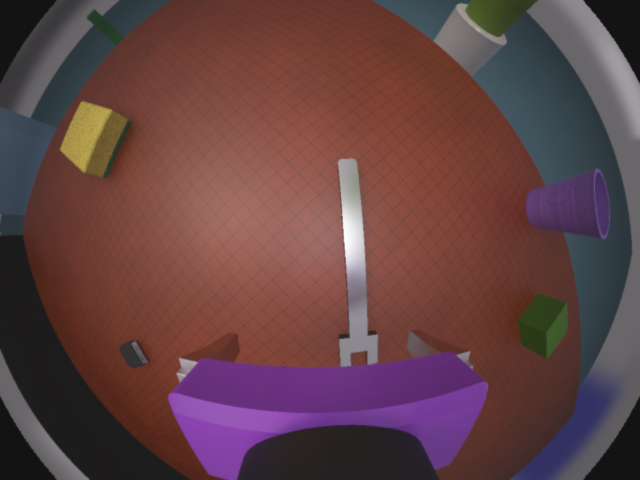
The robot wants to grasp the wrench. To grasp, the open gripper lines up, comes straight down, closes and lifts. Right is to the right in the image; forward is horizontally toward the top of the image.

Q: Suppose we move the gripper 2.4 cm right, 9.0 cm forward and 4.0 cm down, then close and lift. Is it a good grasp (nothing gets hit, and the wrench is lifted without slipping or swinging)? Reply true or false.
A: true
